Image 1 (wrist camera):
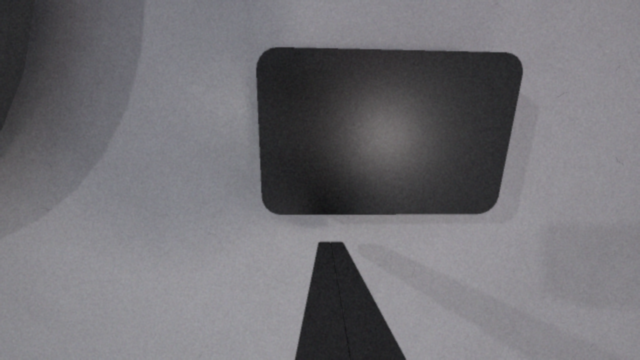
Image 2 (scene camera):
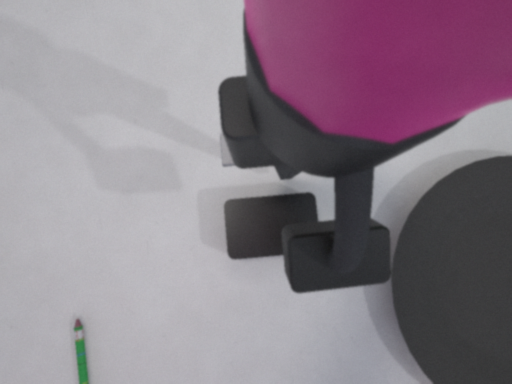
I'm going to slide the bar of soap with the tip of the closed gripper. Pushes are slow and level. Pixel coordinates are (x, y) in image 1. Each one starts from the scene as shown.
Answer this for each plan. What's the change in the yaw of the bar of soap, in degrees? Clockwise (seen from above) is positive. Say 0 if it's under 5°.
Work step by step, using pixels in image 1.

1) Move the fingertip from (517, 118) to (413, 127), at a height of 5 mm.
Center of mass: (378, 133)
The line of the push goes through the center of mass.
That leaves almost no lever to turn it.
Answer: 0

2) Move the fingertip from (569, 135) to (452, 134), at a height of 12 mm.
Center of mass: (378, 133)
The line of the push goes through the center of mass.
That leaves almost no lever to turn it.
Answer: 0

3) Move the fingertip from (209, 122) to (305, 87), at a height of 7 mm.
Center of mass: (378, 133)
Looking along the push, its line passes 25 mm left of the center of mass.
Pushing on the left turns it clockwise.
Answer: 13
